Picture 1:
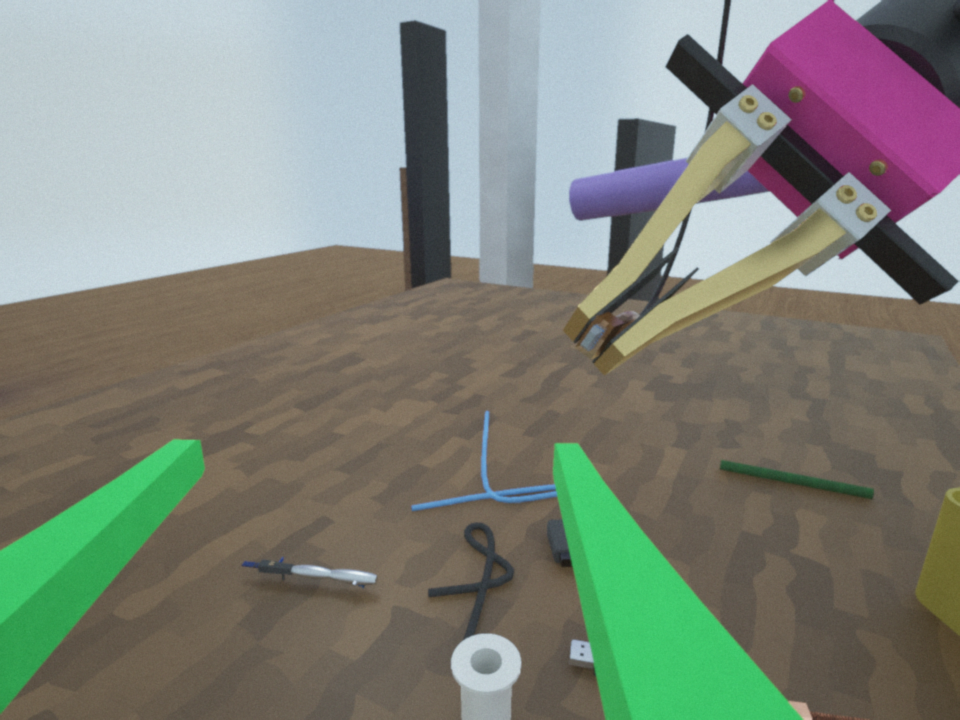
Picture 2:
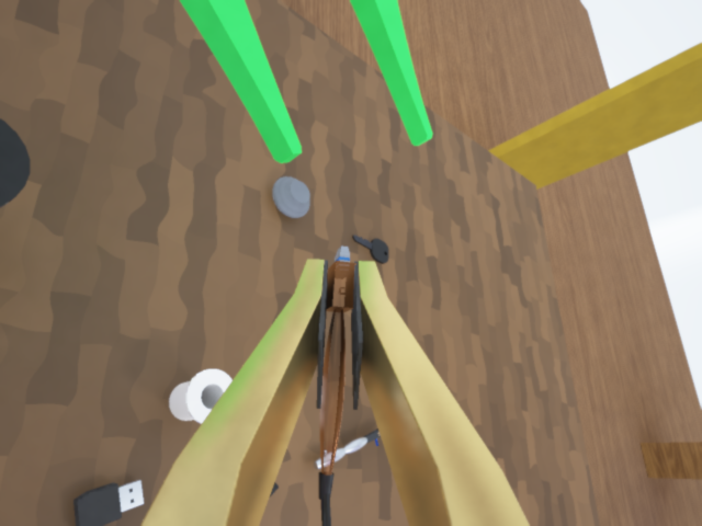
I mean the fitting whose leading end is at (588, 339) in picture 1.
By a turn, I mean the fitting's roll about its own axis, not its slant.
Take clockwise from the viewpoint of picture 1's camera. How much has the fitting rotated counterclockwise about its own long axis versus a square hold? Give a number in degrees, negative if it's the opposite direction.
12

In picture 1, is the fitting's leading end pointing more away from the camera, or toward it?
toward

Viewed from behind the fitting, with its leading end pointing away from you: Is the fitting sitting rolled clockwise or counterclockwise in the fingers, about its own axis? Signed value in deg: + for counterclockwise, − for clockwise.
-12

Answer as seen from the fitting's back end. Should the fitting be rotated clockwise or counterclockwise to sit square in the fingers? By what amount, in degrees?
12° counterclockwise
